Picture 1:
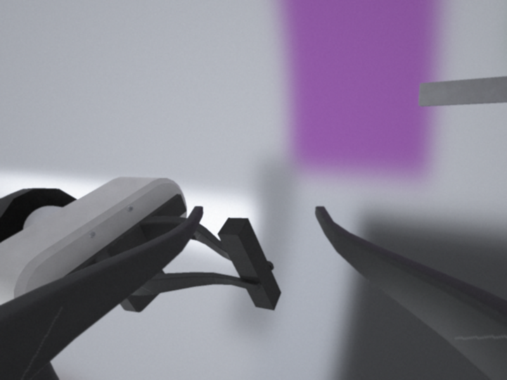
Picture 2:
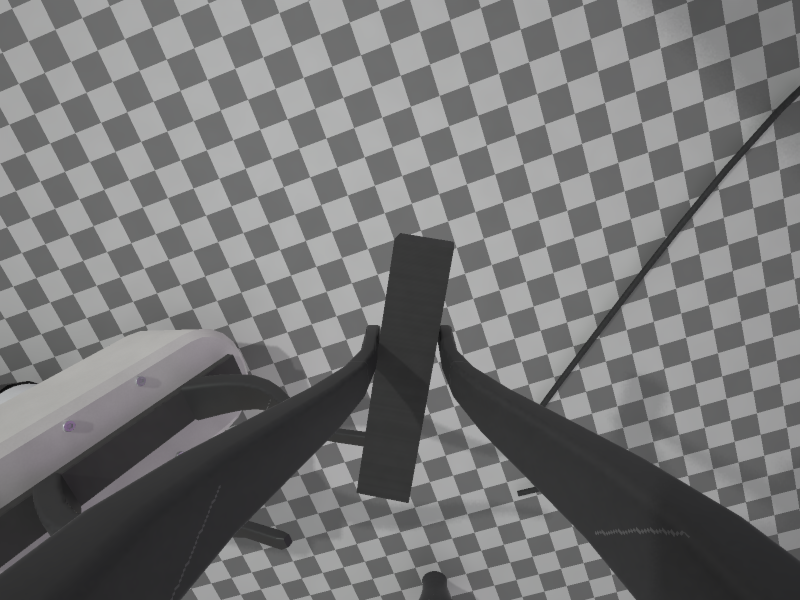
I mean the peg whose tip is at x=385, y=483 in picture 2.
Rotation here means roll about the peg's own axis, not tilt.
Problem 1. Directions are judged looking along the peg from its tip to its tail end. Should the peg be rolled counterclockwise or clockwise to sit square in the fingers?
Clockwise
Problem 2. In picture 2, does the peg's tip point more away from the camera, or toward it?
Away
